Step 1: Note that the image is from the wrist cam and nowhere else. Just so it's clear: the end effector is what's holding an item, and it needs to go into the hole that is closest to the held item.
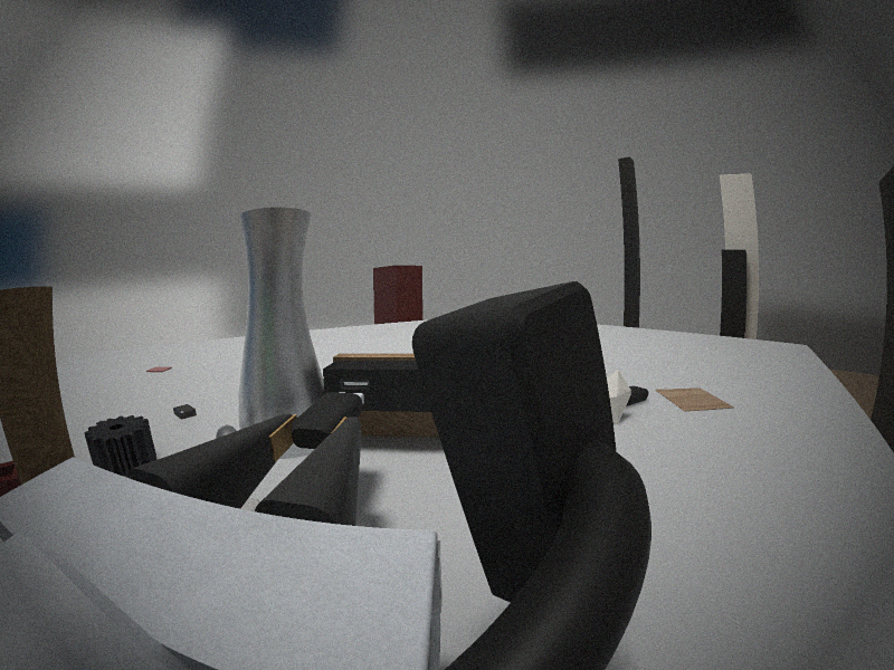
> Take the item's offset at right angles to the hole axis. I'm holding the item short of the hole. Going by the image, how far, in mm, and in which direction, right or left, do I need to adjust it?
2.6 mm, left
